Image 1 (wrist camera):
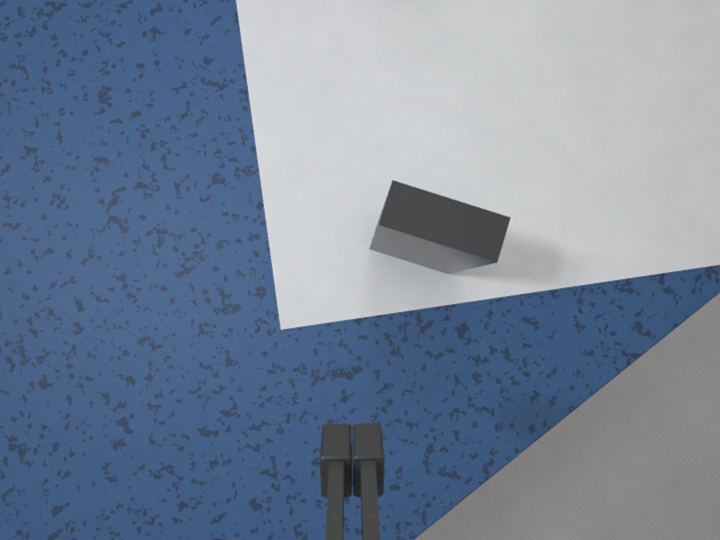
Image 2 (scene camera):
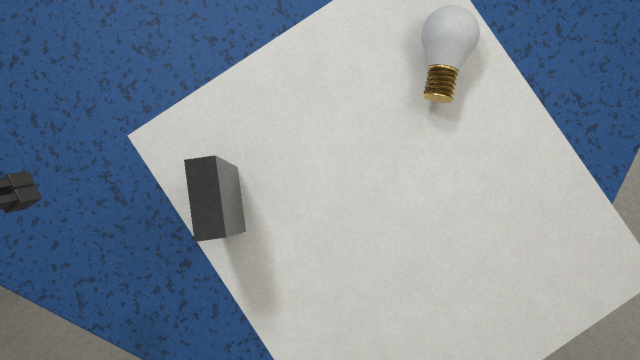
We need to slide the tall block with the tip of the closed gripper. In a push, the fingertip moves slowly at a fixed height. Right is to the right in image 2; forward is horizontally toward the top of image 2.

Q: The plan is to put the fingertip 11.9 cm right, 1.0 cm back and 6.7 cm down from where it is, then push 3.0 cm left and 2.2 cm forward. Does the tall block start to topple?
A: Yes
